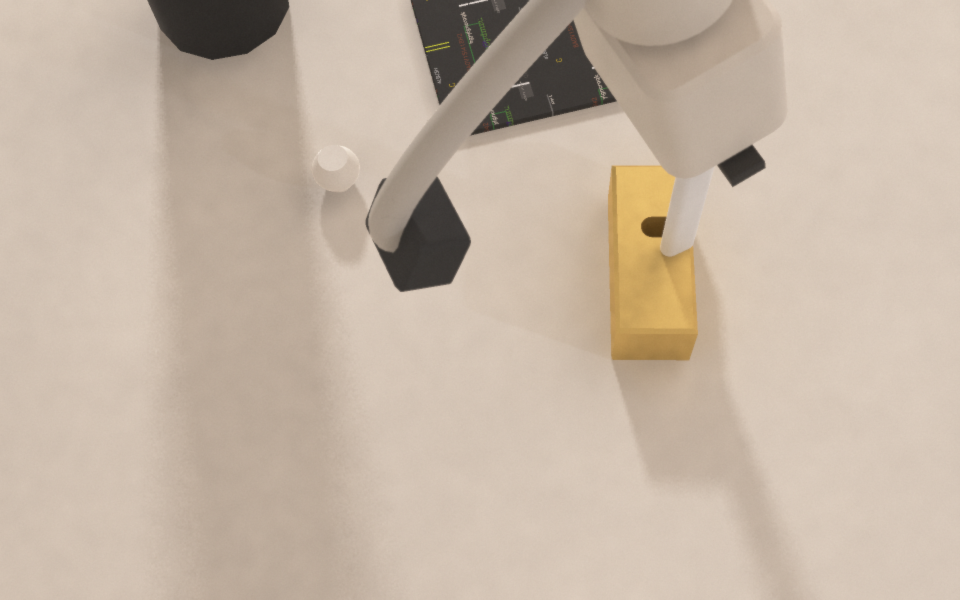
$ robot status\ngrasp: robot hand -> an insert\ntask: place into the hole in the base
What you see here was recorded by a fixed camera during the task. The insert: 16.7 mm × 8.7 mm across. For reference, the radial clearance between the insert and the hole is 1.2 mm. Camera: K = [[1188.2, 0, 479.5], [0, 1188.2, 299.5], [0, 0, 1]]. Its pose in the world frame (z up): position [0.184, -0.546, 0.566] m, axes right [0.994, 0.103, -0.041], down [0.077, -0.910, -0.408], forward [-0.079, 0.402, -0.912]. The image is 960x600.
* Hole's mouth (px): (661, 226)
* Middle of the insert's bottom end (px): (676, 244)
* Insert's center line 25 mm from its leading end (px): (683, 218)
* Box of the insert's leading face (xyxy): [659, 233, 693, 256]
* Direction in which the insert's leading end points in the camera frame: [0.03, 0.43, 0.90]
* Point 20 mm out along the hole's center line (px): (665, 206)

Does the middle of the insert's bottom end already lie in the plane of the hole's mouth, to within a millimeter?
Yes
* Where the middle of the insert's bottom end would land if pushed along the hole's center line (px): (676, 245)
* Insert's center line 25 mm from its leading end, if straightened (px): (683, 219)

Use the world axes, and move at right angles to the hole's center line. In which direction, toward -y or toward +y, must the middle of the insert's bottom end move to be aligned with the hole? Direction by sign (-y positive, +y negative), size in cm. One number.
-0.90

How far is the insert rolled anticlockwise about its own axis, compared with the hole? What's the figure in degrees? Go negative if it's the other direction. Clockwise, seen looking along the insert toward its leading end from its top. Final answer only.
28

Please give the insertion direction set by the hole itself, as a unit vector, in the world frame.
[0.00, 0.00, -1.00]

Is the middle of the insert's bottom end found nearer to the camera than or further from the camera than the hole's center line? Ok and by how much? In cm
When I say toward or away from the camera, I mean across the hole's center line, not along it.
Nearer, 0.76 cm

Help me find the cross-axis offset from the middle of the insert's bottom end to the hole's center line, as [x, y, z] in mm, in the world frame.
[-7.6, 9.0, 0.0]

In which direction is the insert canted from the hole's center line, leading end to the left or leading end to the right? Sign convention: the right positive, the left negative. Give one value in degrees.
0

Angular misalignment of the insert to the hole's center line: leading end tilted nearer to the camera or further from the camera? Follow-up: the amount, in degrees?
Nearer, 2 deg
